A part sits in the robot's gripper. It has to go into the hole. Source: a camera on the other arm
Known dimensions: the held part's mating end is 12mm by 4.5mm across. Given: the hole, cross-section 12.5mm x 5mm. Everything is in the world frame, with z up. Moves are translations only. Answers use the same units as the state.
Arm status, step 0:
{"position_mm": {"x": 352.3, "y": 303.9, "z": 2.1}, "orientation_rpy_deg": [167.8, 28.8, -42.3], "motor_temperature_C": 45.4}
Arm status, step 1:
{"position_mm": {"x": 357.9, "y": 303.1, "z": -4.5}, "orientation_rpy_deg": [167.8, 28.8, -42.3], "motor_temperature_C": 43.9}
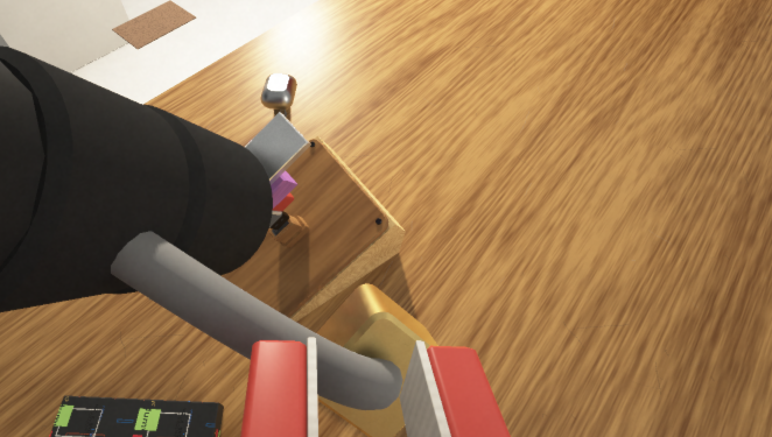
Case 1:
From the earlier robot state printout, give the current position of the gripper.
{"x": 357.9, "y": 303.1, "z": -4.5}
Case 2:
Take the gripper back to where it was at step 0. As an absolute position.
{"x": 352.3, "y": 303.9, "z": 2.1}
